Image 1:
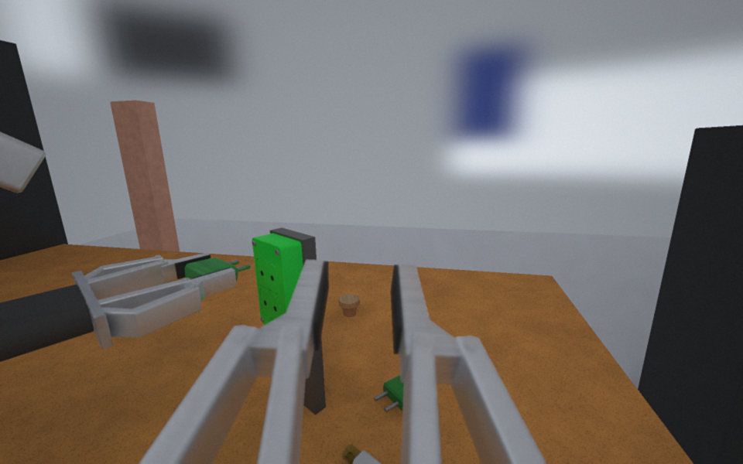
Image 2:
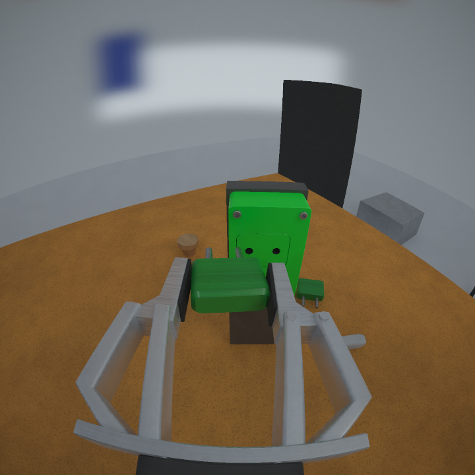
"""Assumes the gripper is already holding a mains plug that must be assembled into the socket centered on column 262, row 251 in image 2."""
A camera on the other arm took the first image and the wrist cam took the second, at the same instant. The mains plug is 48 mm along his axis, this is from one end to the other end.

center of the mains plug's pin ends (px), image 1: x=243, y=264
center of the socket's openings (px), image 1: x=267, y=275
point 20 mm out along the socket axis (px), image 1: x=247, y=281
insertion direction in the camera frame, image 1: [0.69, -0.20, 0.70]
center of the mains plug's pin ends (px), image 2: x=223, y=249
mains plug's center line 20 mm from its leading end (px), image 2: x=226, y=268
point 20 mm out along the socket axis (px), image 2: x=264, y=270
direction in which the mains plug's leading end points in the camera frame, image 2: [-0.12, -0.52, 0.85]
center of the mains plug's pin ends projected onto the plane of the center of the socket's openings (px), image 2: x=224, y=240
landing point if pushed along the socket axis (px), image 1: x=252, y=261
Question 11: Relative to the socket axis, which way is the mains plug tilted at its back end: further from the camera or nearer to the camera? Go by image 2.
nearer
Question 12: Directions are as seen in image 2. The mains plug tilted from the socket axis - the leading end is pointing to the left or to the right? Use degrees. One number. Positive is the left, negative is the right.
8
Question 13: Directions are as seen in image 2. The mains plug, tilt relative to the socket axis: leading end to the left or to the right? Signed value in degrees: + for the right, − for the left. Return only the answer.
-8
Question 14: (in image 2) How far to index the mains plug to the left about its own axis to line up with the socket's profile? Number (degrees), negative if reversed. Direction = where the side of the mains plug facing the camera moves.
3
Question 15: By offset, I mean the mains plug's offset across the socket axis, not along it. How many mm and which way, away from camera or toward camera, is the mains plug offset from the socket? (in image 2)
9 mm toward the camera.
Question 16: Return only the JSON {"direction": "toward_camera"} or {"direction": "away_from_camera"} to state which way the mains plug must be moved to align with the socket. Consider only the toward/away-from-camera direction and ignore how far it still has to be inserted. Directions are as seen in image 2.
{"direction": "away_from_camera"}
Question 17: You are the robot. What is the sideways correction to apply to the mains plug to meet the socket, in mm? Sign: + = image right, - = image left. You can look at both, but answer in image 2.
+26 mm
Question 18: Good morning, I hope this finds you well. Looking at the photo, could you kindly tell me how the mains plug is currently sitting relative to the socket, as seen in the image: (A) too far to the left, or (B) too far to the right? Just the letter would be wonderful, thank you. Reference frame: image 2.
A
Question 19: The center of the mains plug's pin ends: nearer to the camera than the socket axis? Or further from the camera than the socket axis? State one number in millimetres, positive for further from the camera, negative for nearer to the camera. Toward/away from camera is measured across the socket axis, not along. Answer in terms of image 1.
21
